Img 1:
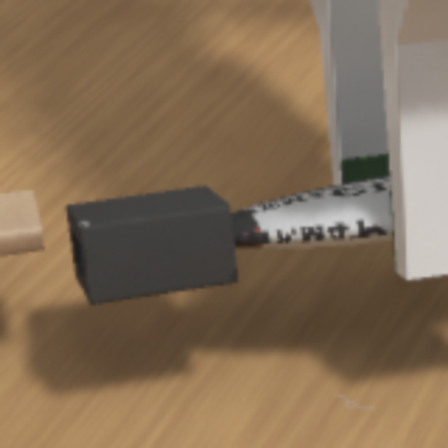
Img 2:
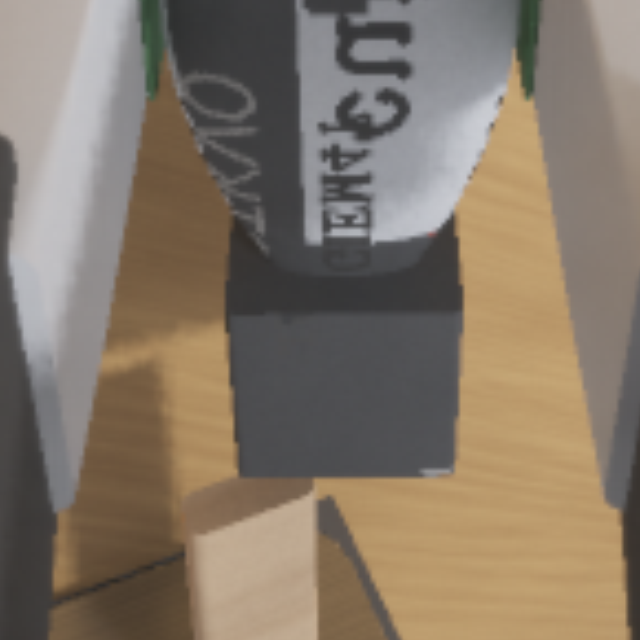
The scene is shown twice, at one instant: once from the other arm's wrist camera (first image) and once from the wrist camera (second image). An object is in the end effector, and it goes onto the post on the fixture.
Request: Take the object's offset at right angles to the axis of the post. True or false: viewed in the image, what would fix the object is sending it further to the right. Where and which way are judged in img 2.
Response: False
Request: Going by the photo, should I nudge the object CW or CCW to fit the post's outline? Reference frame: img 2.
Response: Nudge it 23° CCW.
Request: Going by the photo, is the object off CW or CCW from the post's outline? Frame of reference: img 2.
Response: It's off 23° CW.
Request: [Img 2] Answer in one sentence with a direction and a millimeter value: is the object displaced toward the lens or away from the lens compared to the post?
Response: It is displaced 4 mm away from the lens.
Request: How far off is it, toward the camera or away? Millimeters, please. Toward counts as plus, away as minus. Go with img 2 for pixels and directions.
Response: -4 mm
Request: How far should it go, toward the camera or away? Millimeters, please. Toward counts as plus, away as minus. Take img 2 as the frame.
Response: +4 mm
